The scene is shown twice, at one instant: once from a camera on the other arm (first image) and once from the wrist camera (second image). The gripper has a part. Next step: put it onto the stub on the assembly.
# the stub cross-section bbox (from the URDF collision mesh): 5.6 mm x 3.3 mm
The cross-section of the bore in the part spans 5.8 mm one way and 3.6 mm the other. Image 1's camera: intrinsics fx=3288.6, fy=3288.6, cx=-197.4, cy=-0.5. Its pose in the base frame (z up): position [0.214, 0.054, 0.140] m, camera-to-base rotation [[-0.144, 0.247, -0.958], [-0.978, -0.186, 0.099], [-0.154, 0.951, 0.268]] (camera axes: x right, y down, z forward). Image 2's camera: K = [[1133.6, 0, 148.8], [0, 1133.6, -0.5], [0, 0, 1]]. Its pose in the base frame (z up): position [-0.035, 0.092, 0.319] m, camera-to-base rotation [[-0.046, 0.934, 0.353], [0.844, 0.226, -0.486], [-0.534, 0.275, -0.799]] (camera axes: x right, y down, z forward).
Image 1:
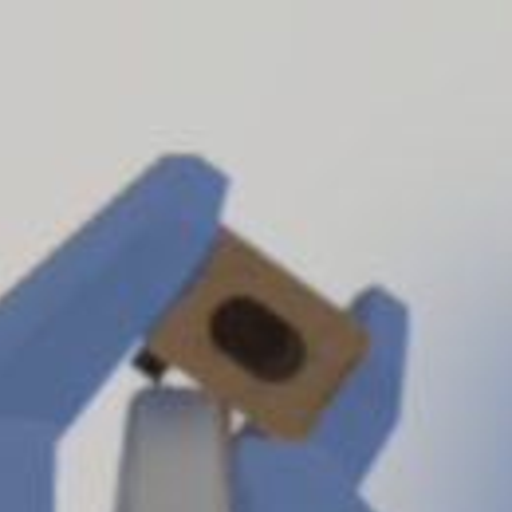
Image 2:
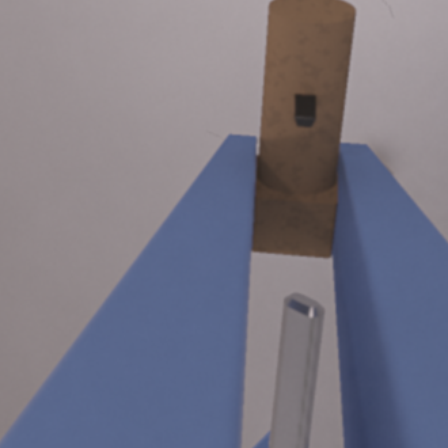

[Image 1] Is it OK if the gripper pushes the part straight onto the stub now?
Not yet. Tilt the part's rear end 7 degrees right and 13 degrees toward the camera, pivoting on its leading end. Twist it 32 degrees clockwise, as seen from its rear end. Move the part 3.9 mm left and 1.6 mm away from the camera. Then slide it straight on.
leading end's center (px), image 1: (257, 340)
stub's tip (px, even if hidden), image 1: (180, 410)
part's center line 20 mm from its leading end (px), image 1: (217, 296)
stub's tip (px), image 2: (304, 300)
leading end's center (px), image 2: (291, 233)
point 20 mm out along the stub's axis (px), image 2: (320, 160)
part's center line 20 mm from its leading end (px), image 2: (302, 114)
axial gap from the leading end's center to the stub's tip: 7.3 mm
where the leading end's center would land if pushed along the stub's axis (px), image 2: (286, 282)
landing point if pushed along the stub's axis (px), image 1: (256, 387)
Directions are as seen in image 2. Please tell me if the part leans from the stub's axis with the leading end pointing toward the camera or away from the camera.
away
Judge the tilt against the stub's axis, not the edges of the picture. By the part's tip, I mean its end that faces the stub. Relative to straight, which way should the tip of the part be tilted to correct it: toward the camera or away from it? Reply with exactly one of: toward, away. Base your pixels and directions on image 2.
toward
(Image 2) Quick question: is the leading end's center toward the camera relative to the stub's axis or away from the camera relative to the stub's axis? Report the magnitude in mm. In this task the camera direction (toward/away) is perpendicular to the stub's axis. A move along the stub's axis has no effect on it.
3.3 mm away
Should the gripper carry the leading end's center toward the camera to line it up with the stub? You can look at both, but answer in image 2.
yes
